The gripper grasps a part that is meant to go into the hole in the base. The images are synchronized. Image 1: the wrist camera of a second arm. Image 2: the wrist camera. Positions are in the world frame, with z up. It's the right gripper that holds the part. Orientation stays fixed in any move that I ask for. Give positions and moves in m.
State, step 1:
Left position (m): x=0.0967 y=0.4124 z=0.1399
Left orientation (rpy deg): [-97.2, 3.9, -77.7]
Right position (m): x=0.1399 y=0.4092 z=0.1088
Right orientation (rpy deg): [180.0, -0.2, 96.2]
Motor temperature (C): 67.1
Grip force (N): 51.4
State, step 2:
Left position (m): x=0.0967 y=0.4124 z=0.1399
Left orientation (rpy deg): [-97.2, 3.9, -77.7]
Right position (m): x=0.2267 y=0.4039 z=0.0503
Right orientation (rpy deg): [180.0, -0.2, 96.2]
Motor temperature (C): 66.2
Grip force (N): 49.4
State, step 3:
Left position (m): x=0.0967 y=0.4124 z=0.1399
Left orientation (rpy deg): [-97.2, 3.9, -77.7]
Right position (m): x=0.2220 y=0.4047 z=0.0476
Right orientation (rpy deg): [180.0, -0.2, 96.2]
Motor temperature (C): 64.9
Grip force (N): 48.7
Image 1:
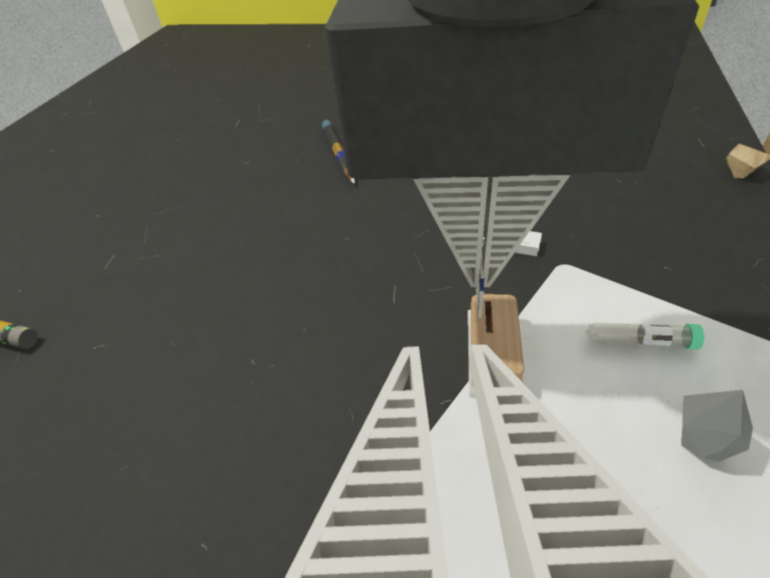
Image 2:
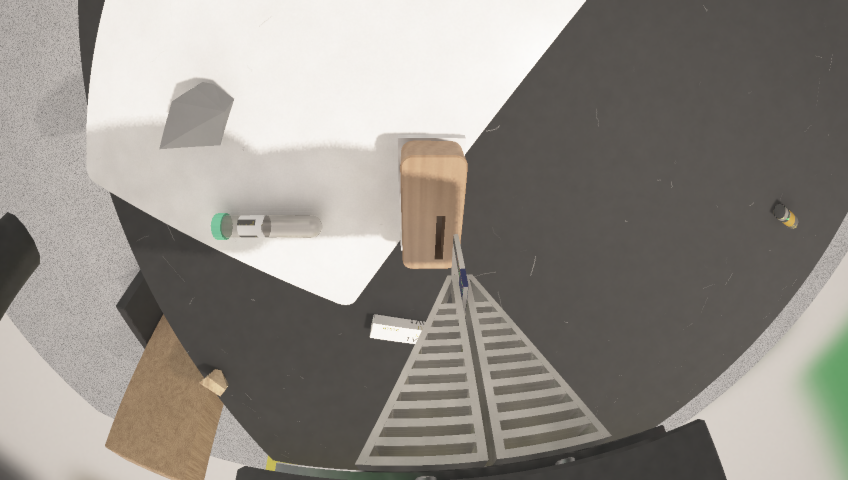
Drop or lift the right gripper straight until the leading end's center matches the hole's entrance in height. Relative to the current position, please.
x=0.0000 y=0.0000 z=-0.0081
